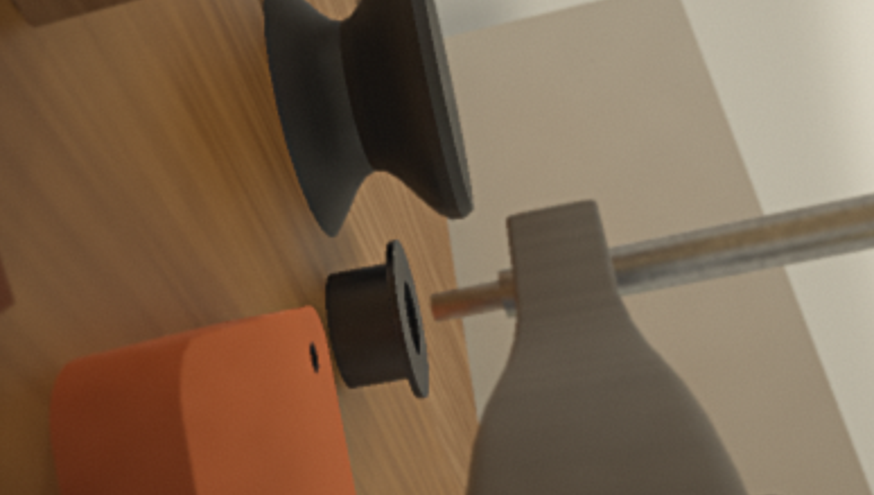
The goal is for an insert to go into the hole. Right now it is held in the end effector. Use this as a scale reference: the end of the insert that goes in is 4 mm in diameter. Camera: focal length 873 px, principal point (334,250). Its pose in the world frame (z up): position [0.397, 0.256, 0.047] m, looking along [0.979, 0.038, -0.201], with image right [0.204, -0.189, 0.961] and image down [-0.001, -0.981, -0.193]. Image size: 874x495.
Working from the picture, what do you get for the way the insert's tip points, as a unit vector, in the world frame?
[0.09, -0.02, -1.00]

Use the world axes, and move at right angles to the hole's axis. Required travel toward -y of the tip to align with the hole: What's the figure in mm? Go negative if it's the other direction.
4.7

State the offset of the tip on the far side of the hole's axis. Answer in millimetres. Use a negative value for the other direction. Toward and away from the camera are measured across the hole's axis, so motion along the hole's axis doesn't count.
-10.6

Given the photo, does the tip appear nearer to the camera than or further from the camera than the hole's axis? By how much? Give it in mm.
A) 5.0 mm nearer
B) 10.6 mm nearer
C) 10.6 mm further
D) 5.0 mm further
B

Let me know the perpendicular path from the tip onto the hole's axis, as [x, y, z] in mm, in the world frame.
[10.4, -4.7, 0.0]

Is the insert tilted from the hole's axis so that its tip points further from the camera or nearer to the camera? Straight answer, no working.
further

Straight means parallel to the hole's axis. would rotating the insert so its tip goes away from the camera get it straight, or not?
no

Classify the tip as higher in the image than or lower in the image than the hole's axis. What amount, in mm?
higher, 4.0 mm

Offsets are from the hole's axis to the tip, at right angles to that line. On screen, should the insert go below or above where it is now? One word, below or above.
below

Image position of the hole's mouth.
(314,357)

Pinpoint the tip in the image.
(433,308)

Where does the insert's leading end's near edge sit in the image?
(430,308)

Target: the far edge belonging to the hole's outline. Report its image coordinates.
(317,356)

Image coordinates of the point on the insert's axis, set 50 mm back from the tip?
(829,229)

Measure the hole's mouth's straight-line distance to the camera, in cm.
13.6 cm

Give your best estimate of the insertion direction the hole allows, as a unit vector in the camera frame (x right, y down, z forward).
[-0.96, 0.19, 0.20]

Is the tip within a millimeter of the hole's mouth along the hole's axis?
no

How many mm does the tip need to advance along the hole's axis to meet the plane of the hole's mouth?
20.6 mm

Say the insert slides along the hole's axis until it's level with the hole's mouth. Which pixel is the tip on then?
(291,334)
